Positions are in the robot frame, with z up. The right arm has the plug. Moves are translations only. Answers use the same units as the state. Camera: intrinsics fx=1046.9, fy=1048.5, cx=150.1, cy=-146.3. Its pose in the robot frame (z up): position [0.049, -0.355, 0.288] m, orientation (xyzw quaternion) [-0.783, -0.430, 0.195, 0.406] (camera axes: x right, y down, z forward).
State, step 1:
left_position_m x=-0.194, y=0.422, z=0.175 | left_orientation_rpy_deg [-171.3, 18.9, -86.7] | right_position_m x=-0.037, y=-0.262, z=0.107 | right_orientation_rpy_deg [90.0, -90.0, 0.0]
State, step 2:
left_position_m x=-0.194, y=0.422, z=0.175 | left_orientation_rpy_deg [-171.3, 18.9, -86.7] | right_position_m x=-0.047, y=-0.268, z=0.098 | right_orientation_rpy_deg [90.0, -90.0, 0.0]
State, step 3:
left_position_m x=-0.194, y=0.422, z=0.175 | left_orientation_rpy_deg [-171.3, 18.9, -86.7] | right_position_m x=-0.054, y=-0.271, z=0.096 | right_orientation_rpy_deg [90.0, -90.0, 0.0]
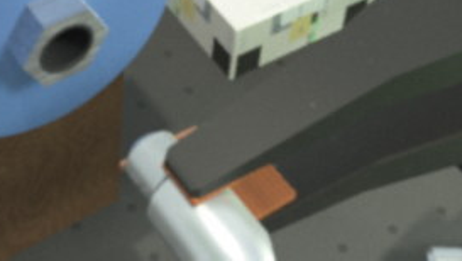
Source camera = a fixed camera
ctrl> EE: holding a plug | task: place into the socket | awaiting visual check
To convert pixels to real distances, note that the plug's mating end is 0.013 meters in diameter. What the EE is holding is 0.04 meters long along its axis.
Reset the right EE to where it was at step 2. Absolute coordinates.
x=-0.047, y=-0.268, z=0.098

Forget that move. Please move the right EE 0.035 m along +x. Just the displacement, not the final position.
x=0.035, y=0.000, z=0.000

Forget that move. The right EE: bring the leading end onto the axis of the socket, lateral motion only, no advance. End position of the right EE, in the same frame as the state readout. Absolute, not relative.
x=-0.054, y=-0.271, z=0.096
